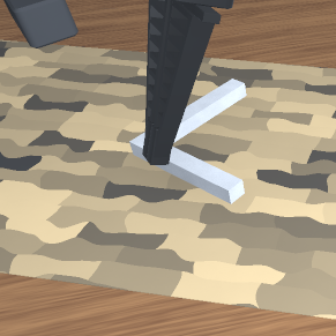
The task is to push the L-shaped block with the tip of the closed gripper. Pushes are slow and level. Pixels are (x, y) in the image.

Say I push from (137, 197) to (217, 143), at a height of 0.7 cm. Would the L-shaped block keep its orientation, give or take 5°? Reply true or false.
false
